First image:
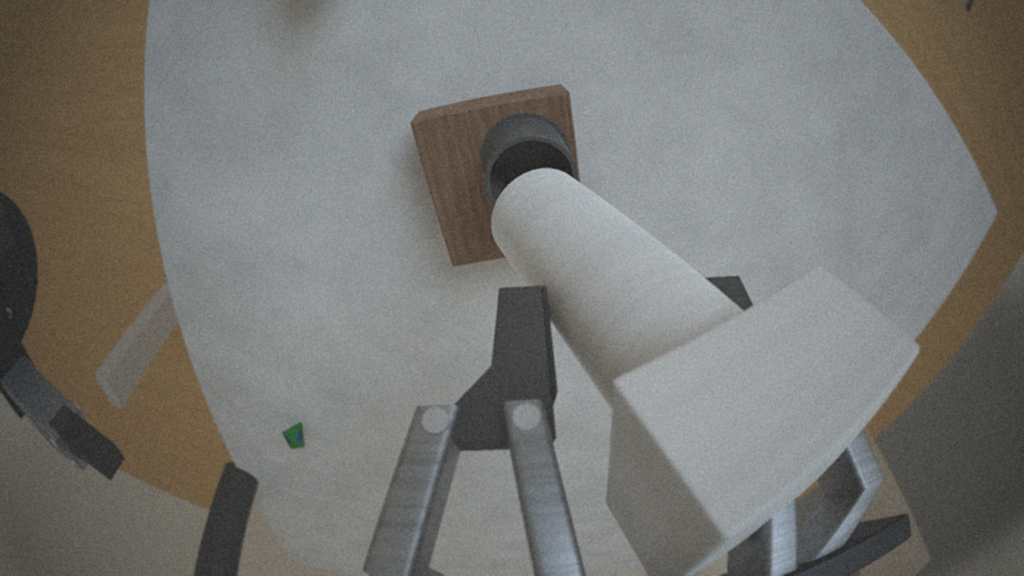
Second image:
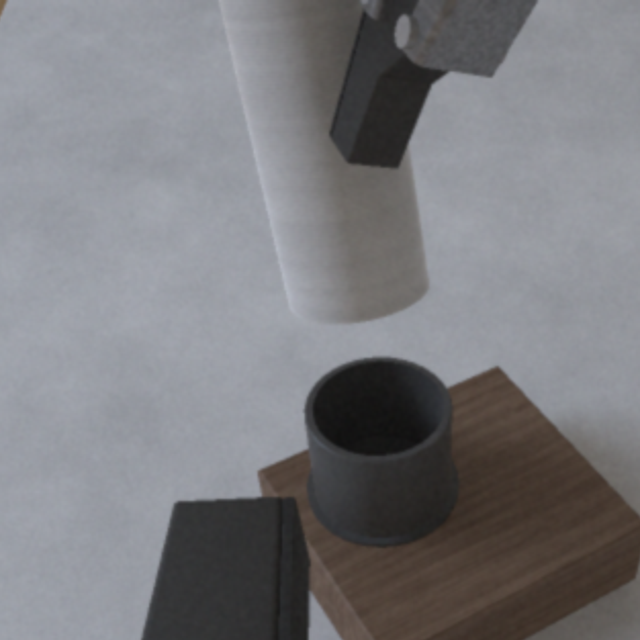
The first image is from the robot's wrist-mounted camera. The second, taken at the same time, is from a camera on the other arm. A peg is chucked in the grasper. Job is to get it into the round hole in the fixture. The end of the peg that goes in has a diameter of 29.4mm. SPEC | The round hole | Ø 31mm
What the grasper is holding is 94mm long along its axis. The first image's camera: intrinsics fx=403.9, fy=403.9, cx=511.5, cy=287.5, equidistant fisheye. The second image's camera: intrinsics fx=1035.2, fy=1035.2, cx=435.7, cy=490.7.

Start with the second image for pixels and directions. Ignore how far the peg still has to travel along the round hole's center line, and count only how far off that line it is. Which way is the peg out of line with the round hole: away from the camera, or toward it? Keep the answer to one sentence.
It is out of line toward the camera.

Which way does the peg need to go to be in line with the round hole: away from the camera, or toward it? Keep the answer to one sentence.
It needs to go away from the camera.

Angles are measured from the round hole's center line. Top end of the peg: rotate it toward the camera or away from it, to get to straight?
Toward

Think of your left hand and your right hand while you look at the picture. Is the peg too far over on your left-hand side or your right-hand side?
It's too far over on the left-hand side.

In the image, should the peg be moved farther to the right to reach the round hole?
Yes

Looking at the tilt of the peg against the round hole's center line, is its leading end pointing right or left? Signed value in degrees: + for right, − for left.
6

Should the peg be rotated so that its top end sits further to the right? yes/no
yes
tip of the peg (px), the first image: (539, 216)
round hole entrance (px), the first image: (531, 180)
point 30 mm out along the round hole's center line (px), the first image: (540, 216)
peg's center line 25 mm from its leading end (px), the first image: (581, 259)
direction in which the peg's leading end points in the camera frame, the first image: [-0.35, -0.55, 0.76]
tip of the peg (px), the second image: (359, 293)
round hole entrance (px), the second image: (378, 406)
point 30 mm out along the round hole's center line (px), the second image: (372, 307)
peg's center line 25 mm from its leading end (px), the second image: (337, 173)
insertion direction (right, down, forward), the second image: [0.00, 0.64, 0.77]
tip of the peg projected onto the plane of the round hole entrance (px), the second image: (368, 412)
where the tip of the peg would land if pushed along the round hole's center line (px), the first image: (529, 173)

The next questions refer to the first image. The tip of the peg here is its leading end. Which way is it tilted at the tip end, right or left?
left
